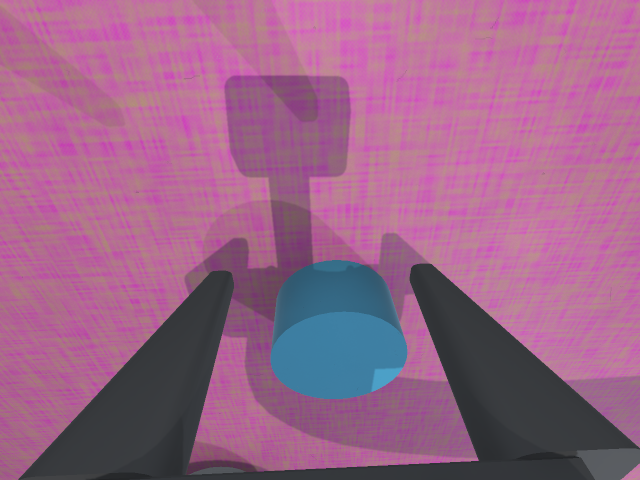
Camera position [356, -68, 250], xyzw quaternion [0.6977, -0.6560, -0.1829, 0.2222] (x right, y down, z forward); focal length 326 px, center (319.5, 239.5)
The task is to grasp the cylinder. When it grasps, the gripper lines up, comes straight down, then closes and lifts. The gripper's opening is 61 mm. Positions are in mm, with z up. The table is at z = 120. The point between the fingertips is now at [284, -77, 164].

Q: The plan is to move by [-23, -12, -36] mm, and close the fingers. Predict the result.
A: It slips out as the fingers close.
